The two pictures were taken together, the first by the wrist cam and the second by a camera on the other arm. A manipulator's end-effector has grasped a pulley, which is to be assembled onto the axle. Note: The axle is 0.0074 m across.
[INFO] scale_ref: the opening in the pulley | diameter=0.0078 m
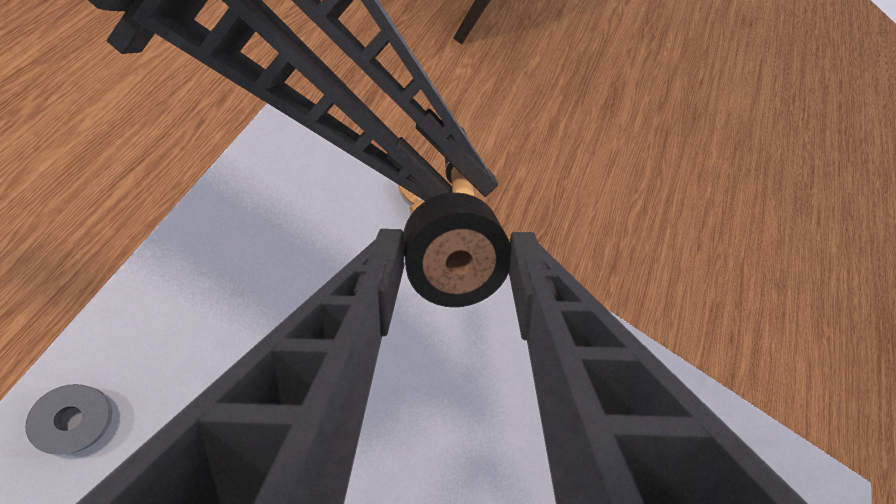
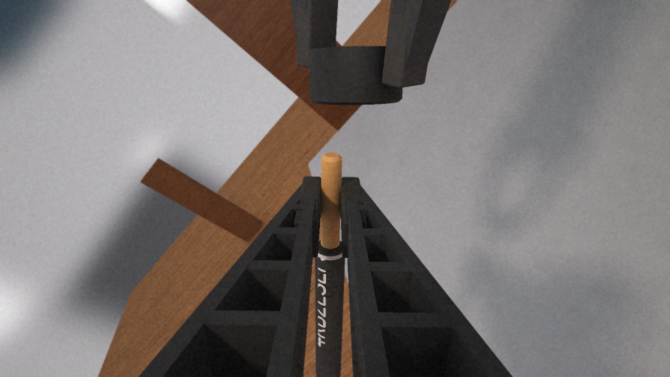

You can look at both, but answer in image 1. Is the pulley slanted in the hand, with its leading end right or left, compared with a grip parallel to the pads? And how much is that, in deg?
left, 9°
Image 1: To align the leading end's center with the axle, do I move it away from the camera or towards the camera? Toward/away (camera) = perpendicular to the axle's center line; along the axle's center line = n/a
towards
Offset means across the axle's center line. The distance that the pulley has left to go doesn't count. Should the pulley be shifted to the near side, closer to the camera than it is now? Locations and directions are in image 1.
Yes
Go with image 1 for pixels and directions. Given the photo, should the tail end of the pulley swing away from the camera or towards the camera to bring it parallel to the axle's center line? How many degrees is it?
towards, 5°
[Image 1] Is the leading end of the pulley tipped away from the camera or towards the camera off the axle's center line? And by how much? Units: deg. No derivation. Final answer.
towards, 5°
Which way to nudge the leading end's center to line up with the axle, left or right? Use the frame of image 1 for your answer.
right
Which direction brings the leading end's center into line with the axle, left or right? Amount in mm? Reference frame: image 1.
right, 5.0 mm
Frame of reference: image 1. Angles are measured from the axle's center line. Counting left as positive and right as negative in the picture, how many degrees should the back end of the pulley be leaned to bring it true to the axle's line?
7°
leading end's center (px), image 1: (451, 237)
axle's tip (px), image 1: (463, 199)
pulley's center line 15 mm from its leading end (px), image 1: (459, 261)
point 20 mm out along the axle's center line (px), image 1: (466, 219)
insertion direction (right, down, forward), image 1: [-0.01, -0.40, 0.92]
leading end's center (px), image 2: (355, 101)
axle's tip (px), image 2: (331, 154)
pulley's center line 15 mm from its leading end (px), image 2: (355, 52)
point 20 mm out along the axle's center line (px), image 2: (332, 96)
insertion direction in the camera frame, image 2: [-0.02, 0.90, 0.44]
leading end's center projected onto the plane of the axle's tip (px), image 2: (353, 153)
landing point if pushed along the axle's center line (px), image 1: (450, 217)
